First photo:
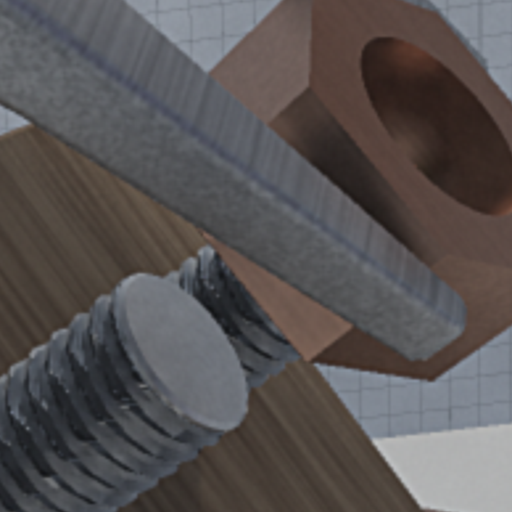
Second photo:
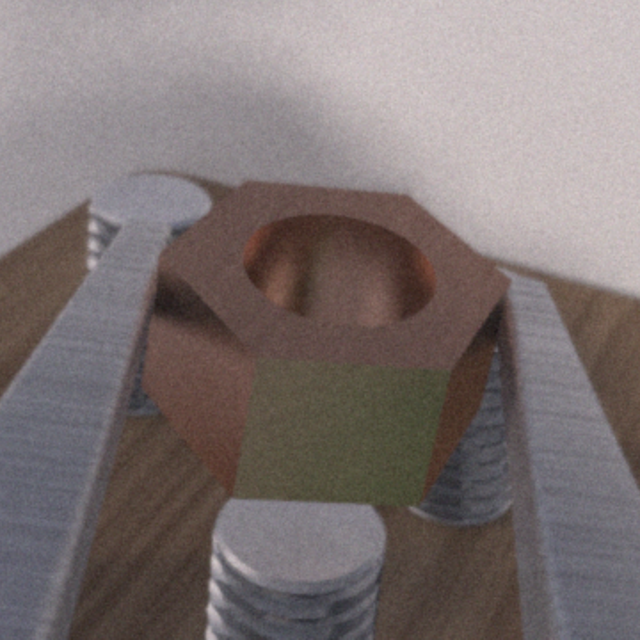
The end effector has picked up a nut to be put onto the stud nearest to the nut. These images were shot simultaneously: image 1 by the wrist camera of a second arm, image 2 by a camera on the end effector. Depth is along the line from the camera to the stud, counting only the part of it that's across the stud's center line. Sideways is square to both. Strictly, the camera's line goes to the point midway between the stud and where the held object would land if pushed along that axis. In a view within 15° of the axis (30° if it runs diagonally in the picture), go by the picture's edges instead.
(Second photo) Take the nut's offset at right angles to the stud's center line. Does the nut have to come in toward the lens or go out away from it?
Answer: out

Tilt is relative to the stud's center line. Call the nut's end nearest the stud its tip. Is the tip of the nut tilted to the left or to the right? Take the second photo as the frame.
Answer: The tip is tilted to the left.

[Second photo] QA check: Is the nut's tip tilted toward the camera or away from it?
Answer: The tip is tilted 4.6° away from the camera.
